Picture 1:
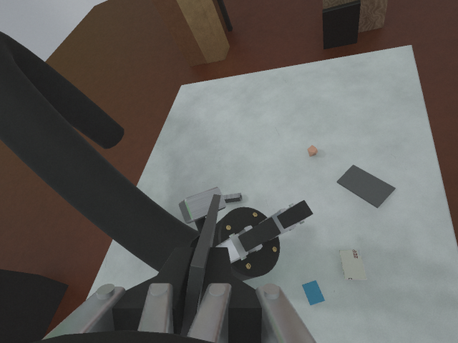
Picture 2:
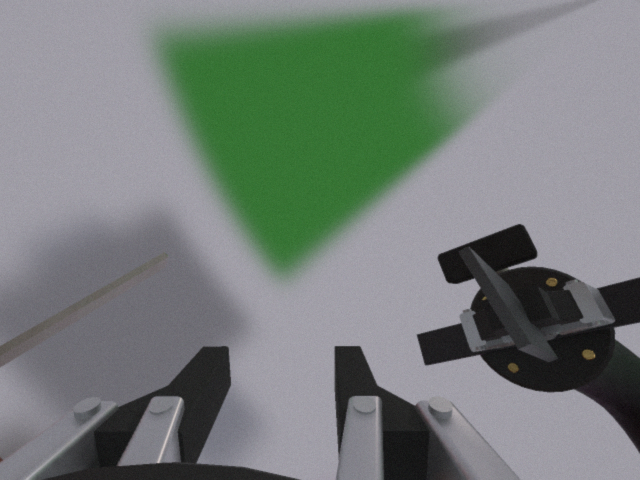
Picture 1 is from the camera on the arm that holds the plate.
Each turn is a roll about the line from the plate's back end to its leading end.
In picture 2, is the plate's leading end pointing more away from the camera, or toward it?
Toward
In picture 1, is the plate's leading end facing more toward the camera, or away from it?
Away
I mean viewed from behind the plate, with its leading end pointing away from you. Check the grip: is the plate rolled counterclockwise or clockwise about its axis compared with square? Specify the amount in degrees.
10.2° clockwise
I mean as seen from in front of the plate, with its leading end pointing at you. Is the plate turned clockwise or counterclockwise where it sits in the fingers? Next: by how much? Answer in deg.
10.2° counterclockwise
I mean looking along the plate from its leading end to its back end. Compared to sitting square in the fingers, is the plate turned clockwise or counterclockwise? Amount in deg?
10.2° counterclockwise
